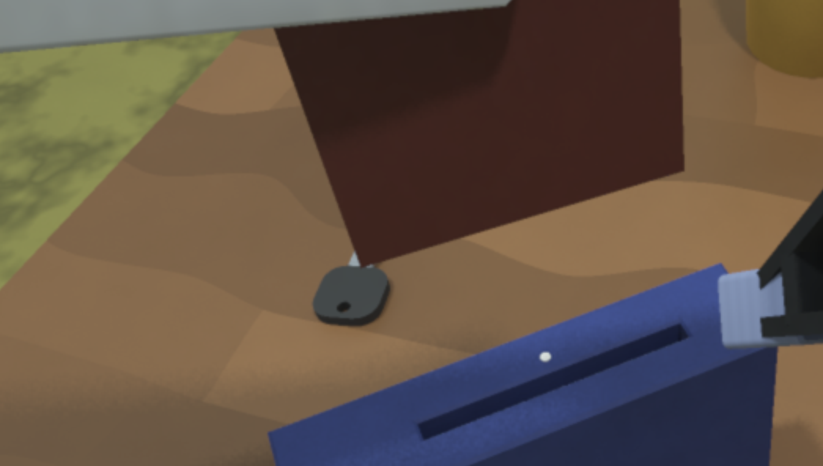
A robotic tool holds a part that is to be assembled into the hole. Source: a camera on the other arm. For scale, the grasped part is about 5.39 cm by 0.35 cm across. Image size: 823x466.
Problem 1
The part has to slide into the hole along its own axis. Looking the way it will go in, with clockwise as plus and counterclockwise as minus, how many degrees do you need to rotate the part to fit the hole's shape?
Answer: -4°
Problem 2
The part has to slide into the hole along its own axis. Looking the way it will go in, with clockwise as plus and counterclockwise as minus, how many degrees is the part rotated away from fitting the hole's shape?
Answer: +4°
